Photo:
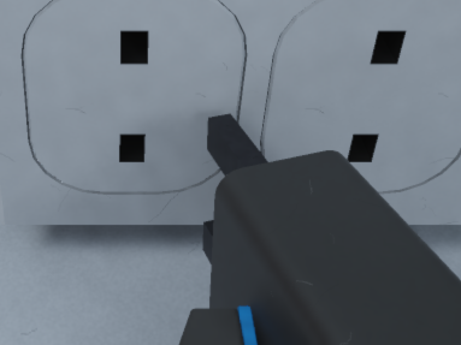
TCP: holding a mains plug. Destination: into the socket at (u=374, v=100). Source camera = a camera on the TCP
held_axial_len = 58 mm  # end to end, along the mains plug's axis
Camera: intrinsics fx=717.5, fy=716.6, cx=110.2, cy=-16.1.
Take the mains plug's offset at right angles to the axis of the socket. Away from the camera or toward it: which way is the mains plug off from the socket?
away
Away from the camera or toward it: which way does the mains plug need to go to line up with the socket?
toward
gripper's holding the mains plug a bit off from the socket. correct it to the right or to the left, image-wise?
to the right
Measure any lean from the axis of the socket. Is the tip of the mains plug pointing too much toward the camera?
No
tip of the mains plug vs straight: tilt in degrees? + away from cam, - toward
+2°
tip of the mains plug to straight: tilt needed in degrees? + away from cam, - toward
-2°
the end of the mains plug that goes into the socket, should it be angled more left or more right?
right
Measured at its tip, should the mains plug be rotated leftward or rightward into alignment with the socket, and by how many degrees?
Rightward, 18°
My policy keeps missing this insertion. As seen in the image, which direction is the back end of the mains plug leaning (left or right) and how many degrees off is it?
Right, 18 degrees
